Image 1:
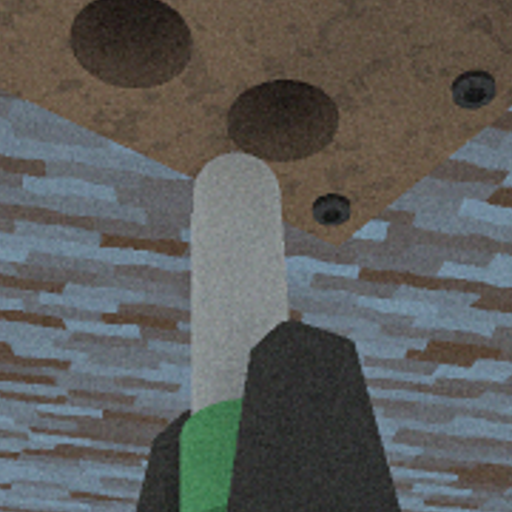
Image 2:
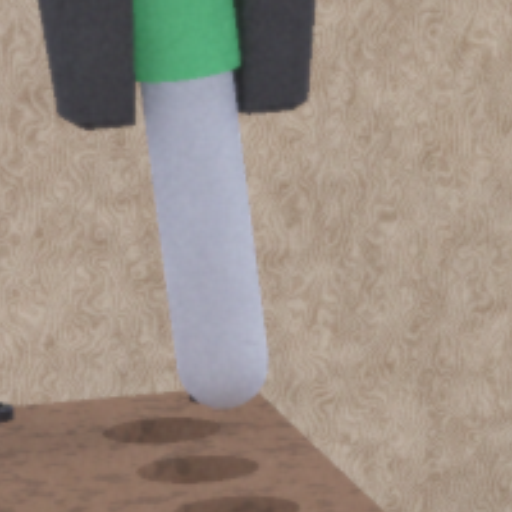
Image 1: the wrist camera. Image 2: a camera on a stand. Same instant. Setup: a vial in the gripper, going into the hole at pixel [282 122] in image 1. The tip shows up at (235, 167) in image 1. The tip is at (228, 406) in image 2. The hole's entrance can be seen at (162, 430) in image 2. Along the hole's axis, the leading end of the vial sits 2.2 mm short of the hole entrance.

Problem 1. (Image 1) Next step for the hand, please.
Swing the vial's tail end 5° to the far side, pivoting on its tip. Shift the vial 5.3 mm right and 4.6 mm to the near side. Then slide it straight in.
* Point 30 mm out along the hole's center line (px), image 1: (290, 352)
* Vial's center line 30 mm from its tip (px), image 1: (242, 385)
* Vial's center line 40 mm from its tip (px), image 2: (179, 27)
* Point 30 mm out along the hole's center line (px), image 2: (146, 144)
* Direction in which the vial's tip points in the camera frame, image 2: [0.13, 0.95, 0.28]
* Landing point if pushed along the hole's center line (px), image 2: (229, 427)
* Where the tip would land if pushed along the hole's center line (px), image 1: (235, 152)
